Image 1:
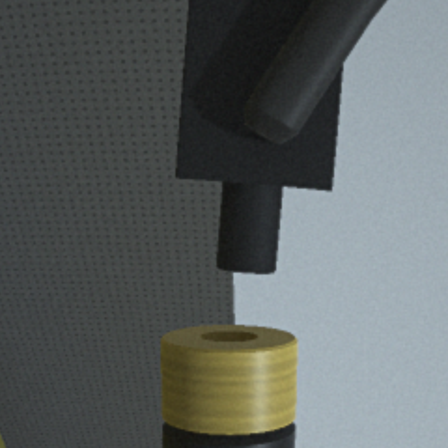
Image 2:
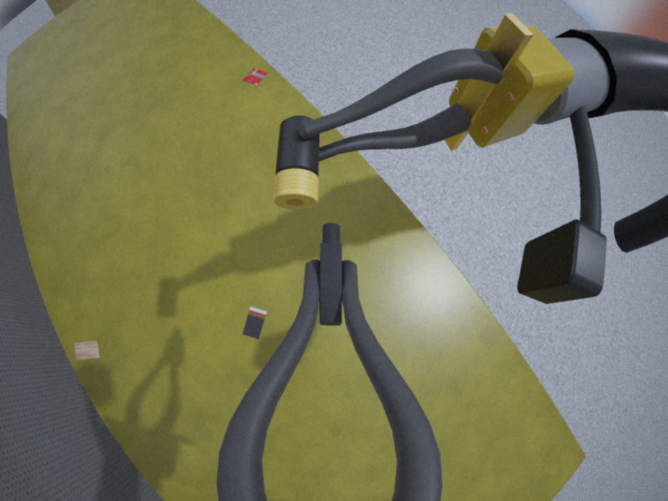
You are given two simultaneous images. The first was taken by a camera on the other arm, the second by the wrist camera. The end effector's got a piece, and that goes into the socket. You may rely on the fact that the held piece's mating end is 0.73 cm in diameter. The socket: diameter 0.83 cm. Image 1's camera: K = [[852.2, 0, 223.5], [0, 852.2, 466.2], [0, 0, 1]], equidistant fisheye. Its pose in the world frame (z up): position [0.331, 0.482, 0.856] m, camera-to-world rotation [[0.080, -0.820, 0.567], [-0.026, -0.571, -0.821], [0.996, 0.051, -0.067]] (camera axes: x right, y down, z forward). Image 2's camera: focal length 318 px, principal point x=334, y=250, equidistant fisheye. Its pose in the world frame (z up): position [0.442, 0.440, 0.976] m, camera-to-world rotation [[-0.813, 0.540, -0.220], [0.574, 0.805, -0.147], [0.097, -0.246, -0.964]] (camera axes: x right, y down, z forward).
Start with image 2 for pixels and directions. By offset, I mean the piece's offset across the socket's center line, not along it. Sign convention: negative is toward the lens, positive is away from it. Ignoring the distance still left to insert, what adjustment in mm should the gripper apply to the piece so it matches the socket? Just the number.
2.8

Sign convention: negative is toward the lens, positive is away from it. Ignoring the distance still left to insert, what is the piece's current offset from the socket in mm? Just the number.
-2.8

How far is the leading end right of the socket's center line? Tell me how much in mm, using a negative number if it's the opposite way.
+15.7

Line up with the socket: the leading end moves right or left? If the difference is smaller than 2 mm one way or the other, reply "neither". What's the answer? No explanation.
left

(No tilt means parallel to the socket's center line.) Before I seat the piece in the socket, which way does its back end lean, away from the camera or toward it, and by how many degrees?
Toward the camera, by 4 degrees.
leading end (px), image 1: x=245, y=270
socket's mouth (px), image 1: x=229, y=336
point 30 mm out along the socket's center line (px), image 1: x=229, y=124
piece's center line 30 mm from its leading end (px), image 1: x=265, y=26
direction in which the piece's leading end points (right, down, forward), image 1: [-0.08, 0.94, 0.34]
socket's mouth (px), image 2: x=295, y=202
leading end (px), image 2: x=331, y=226
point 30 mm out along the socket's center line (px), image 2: x=292, y=270
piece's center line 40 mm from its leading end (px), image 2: x=330, y=322
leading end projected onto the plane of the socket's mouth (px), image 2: x=331, y=201
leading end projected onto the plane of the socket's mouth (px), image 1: x=245, y=360
